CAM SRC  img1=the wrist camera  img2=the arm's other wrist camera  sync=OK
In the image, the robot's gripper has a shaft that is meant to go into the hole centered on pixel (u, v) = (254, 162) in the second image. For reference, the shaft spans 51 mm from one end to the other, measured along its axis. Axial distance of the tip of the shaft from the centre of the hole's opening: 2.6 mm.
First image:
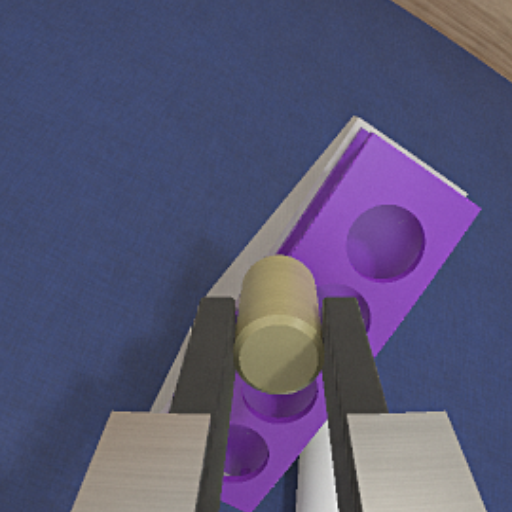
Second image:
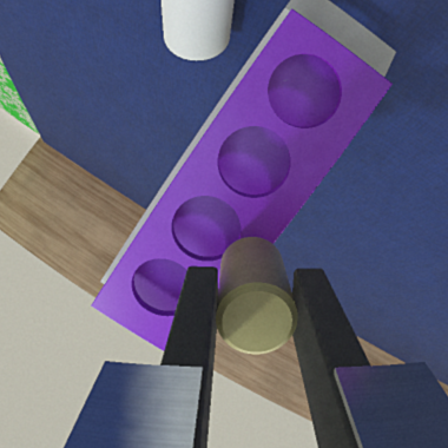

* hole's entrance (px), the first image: [280, 391]
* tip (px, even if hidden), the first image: [278, 287]
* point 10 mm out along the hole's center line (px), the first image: [281, 404]
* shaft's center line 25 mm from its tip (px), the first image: [278, 318]
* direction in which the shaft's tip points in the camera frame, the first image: [0.00, -0.28, 0.96]
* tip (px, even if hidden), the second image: [251, 264]
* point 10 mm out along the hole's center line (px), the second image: [254, 168]
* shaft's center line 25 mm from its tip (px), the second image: [254, 289]
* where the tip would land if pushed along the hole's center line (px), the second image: [251, 262]
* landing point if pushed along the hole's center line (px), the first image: [278, 285]
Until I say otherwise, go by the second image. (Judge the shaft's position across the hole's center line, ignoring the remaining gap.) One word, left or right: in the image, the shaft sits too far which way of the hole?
left
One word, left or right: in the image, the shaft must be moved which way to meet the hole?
right
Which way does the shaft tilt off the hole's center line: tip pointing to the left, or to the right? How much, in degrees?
2° left
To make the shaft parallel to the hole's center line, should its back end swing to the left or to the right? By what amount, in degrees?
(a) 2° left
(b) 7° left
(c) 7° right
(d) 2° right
a
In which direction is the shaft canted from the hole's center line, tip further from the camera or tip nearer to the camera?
further
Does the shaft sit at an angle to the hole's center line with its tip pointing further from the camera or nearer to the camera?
further
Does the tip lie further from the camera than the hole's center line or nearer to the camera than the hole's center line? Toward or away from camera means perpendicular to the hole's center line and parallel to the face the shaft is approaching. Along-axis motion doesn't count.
further
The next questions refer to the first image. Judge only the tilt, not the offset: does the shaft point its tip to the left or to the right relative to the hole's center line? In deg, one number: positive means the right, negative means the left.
2
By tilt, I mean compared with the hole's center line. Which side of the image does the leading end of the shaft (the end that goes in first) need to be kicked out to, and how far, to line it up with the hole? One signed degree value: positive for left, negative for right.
2°
